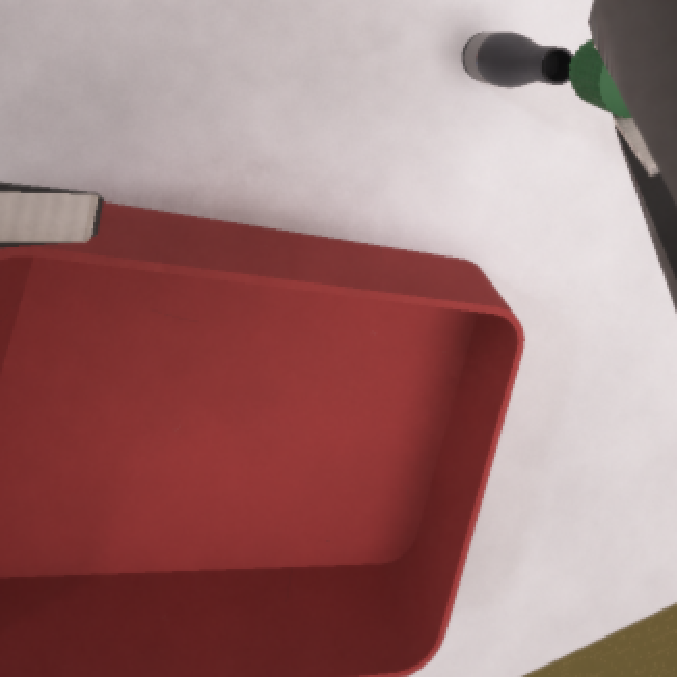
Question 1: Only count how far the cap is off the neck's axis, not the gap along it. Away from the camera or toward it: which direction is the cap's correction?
Toward the camera.
